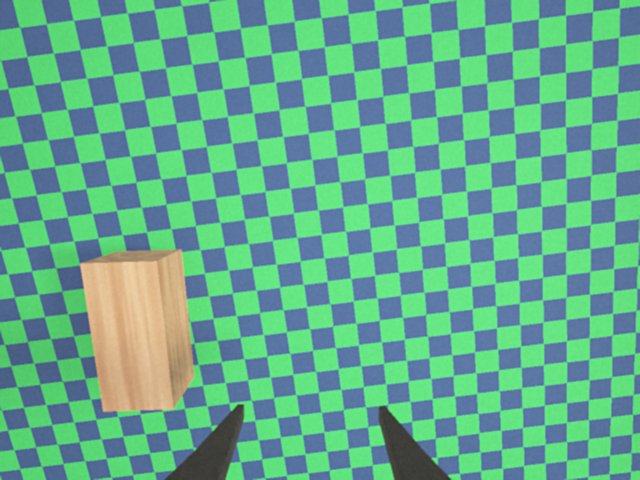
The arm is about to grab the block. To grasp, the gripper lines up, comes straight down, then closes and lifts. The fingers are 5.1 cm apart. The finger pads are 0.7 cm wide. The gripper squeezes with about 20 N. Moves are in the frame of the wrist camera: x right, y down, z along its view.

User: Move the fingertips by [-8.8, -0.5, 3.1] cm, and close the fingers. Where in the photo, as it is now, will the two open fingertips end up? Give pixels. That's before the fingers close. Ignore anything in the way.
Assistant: [73, 366] and [181, 367]

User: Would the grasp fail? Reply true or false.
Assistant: false

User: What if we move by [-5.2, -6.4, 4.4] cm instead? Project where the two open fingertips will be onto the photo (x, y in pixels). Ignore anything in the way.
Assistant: [162, 241] and [261, 243]
